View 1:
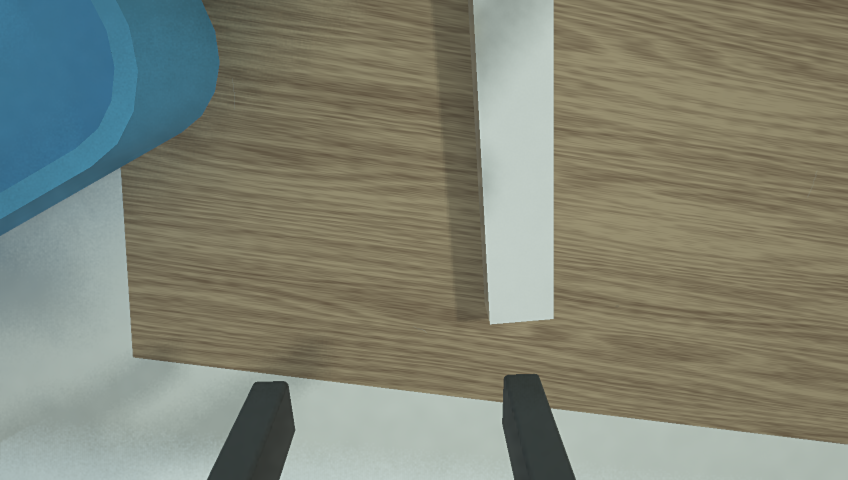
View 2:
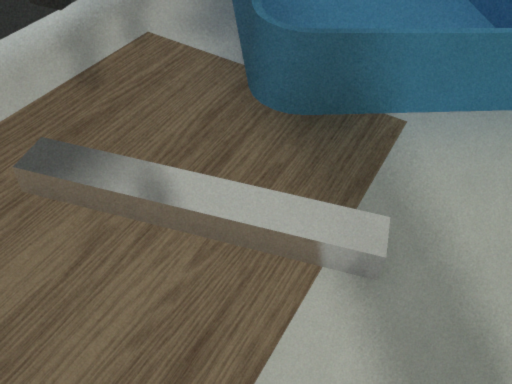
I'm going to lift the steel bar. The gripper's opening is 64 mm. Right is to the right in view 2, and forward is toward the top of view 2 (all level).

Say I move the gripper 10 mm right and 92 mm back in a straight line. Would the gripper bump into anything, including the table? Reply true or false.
false
